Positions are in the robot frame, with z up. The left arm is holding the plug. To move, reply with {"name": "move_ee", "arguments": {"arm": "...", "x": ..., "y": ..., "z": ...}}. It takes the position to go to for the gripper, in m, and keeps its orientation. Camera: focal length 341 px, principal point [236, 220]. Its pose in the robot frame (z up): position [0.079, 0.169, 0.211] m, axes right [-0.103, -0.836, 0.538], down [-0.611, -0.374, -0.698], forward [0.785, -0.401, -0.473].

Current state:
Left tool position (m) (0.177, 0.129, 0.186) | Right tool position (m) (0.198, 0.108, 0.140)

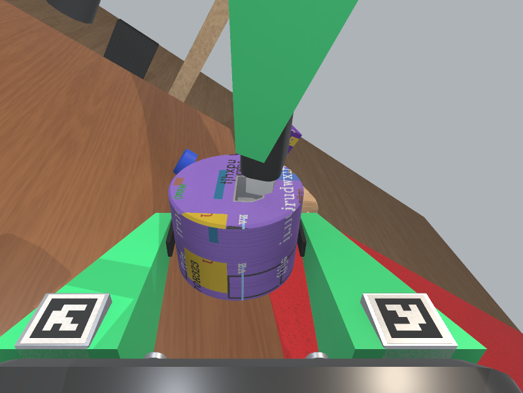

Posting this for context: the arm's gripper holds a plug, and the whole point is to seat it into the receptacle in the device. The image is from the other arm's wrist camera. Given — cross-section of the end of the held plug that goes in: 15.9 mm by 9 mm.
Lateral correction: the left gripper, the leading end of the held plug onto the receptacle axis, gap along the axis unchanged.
{"name": "move_ee", "arguments": {"arm": "left", "x": 0.178, "y": 0.133, "z": 0.183}}
